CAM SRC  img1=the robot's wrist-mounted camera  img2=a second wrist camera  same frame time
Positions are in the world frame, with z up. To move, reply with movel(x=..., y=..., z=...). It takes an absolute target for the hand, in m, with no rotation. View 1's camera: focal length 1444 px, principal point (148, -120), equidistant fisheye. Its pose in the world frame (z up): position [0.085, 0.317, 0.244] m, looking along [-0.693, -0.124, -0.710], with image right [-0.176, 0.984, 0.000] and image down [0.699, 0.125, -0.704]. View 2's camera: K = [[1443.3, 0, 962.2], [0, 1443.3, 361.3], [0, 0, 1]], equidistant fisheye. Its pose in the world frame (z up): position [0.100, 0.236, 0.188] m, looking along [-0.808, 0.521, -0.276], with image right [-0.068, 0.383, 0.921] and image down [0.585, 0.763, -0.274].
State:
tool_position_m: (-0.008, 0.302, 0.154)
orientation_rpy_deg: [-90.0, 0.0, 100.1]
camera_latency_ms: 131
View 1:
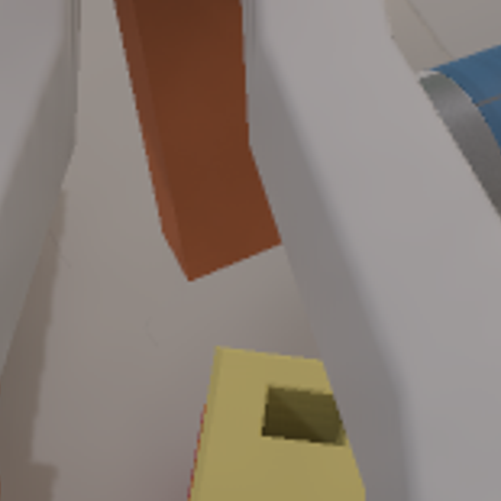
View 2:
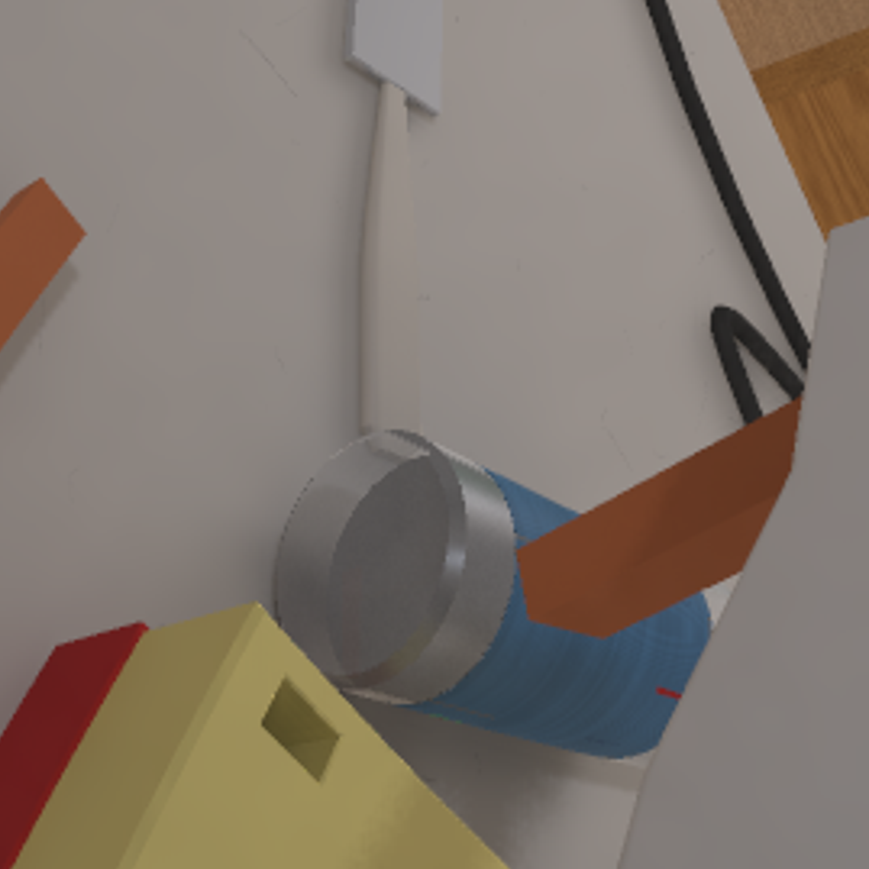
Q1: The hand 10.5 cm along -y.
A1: movel(x=-0.008, y=0.197, z=0.154)
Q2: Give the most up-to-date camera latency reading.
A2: 131 ms
